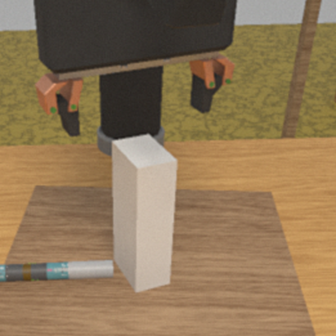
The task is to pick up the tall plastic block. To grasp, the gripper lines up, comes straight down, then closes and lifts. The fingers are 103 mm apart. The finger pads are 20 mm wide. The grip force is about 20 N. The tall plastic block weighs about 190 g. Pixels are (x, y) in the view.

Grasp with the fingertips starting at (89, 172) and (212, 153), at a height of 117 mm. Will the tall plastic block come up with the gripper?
Yes
